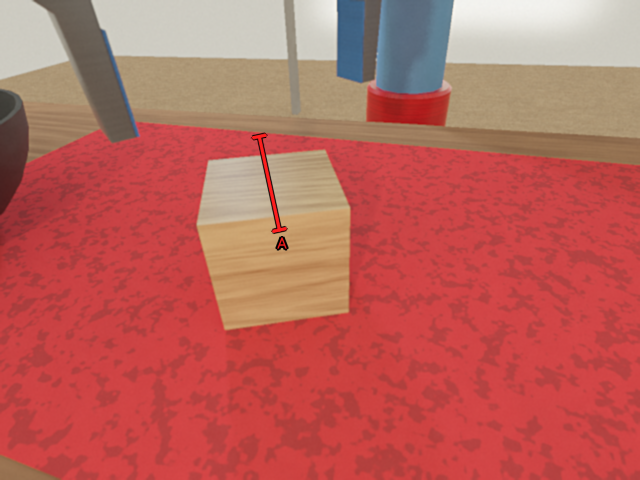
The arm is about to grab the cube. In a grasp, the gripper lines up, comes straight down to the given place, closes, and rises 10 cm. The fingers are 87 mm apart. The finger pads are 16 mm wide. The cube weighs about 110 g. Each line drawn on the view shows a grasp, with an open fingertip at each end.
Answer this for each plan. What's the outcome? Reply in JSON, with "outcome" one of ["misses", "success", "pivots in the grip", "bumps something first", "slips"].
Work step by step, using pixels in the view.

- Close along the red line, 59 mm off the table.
Open fingertips: (259, 136) and (279, 229)
Way in: clear.
Between the pads: nothing. They close 3 mm short of it.
Answer: {"outcome": "misses"}
